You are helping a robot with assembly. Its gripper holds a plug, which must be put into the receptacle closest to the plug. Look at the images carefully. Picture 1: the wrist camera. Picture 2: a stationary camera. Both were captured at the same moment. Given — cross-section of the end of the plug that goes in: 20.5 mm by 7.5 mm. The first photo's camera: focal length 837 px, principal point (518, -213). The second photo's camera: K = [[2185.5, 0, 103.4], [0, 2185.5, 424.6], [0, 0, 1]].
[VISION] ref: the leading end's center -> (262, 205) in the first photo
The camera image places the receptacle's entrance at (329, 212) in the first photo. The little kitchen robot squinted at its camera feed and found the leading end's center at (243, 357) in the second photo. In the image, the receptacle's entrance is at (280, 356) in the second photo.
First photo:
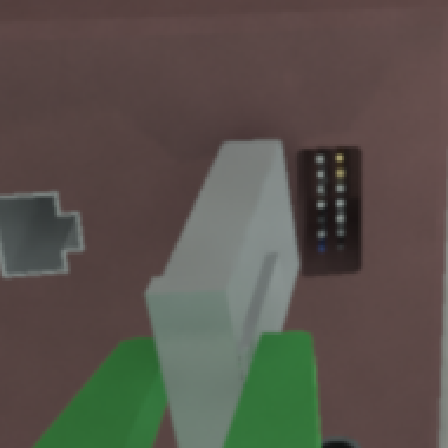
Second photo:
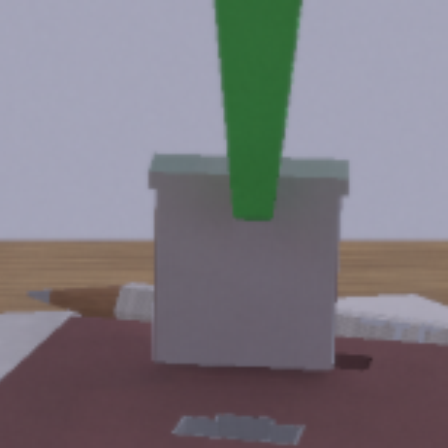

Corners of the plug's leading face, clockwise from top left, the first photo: (221, 140), (281, 138), (300, 266), (243, 269)
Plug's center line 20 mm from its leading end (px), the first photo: (210, 351)
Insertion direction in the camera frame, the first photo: [-0.15, -0.31, 0.94]
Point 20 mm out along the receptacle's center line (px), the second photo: (290, 187)
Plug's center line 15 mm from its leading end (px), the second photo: (247, 231)
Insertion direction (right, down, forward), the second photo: [-0.04, 0.97, 0.25]
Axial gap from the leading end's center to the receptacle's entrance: 1 mm
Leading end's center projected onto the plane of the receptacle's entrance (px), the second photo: (243, 368)
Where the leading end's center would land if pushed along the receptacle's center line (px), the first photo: (263, 197)
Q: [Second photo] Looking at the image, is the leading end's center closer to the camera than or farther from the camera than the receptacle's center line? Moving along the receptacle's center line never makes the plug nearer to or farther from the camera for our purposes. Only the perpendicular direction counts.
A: Closer
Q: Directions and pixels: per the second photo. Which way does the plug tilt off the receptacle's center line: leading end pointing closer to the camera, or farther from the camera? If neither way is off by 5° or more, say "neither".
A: Farther
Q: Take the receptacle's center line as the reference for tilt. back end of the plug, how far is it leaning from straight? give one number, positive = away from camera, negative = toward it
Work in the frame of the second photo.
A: -8°
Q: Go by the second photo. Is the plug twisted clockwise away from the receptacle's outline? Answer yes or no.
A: No
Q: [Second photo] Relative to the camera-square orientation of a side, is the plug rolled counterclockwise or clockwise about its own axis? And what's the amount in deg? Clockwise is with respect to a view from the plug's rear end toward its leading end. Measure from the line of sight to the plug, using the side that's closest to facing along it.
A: Clockwise, 2°
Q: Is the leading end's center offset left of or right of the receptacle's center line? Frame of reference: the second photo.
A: Left
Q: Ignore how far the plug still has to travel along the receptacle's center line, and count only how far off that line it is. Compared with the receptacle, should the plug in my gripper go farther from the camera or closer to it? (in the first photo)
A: It should go farther from the camera.
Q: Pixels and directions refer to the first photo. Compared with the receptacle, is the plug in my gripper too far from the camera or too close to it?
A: It's too close to the camera.
